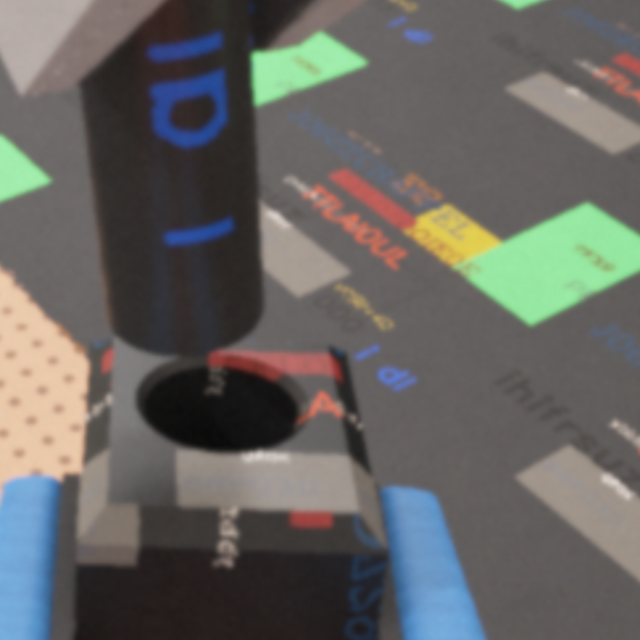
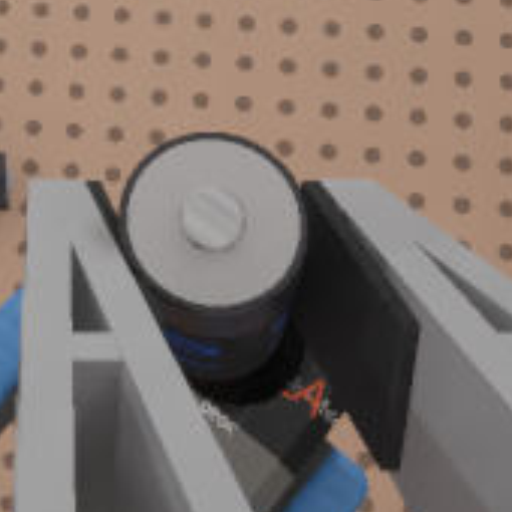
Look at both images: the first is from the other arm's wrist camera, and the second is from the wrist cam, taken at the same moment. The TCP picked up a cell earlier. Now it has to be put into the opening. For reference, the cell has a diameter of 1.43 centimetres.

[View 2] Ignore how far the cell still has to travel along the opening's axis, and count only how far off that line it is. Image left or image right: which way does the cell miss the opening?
Image left

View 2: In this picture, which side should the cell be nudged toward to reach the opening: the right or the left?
It should be nudged toward the right.

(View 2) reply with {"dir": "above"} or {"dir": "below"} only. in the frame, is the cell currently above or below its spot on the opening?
{"dir": "above"}

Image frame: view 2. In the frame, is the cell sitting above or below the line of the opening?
Above

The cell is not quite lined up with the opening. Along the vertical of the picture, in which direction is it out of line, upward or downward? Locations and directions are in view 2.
Upward

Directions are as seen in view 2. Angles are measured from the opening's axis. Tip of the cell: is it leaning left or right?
Right.
